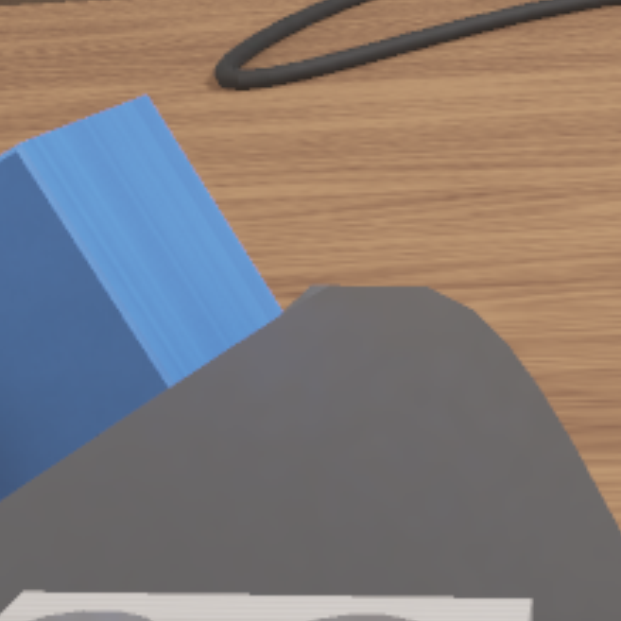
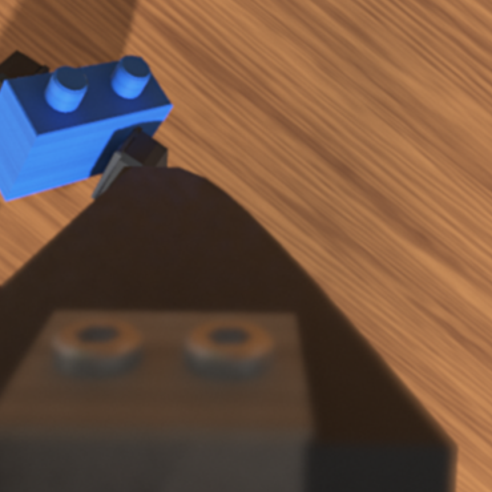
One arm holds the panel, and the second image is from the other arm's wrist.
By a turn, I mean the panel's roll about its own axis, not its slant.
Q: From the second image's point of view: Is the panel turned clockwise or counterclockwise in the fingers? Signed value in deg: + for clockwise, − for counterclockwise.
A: 31

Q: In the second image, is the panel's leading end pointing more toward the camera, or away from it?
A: Toward

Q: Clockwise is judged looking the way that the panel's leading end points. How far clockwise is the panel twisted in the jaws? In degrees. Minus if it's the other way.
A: -31

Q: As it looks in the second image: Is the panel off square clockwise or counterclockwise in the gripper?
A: Clockwise

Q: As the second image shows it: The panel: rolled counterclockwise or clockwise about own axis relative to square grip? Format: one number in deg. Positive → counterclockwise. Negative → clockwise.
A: -31
